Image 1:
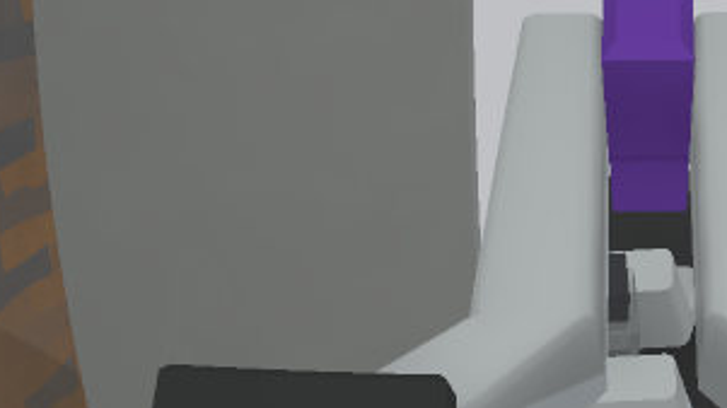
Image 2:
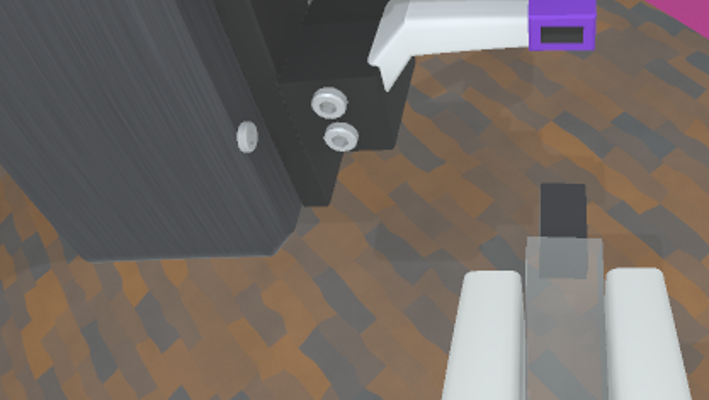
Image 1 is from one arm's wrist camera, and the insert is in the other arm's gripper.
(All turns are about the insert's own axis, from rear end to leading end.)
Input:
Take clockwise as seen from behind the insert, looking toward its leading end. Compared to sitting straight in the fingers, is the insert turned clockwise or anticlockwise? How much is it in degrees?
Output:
5.0 degrees clockwise

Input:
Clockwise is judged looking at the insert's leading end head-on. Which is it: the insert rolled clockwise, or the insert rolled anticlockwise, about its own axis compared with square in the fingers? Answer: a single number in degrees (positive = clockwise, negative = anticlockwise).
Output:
-5.0
